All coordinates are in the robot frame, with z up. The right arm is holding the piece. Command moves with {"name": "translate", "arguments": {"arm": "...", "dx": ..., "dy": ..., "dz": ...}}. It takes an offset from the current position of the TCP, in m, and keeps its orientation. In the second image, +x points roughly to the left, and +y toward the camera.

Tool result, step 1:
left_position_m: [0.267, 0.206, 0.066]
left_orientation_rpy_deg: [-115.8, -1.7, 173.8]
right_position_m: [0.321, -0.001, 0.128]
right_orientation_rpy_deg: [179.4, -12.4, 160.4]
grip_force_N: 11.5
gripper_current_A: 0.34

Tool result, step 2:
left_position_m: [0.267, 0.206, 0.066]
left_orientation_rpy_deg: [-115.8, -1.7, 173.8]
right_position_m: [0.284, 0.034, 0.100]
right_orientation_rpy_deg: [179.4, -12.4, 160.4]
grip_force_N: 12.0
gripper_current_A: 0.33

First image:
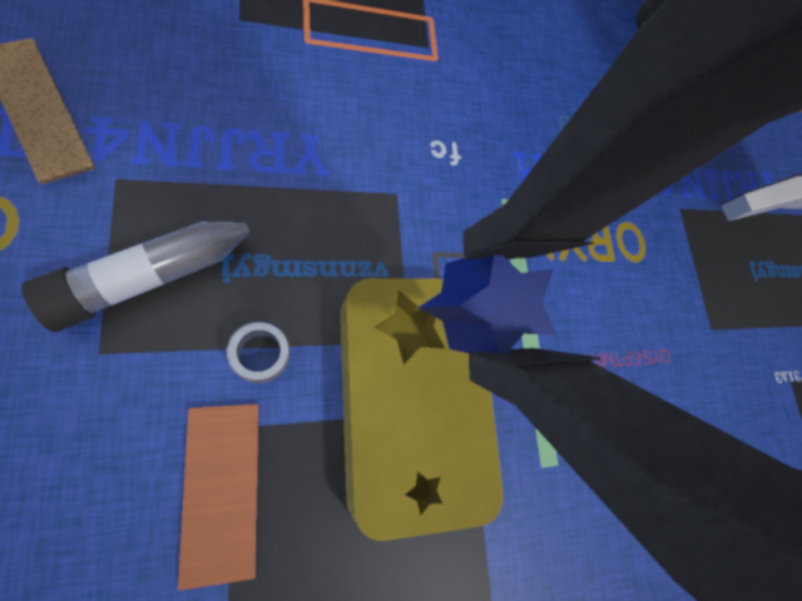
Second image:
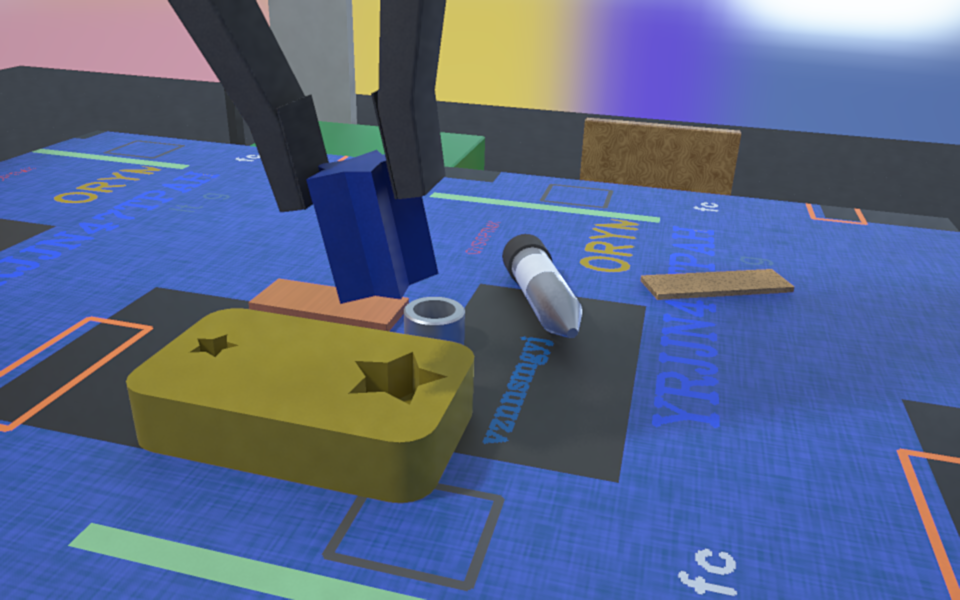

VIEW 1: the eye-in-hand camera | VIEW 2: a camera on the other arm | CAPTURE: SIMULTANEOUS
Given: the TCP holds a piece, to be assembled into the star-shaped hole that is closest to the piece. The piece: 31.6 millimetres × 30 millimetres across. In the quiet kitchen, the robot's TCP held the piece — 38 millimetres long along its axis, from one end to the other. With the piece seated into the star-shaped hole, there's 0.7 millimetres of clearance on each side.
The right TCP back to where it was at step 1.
{"name": "translate", "arguments": {"arm": "right", "dx": 0.037, "dy": -0.035, "dz": 0.028}}

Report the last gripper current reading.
0.33 A
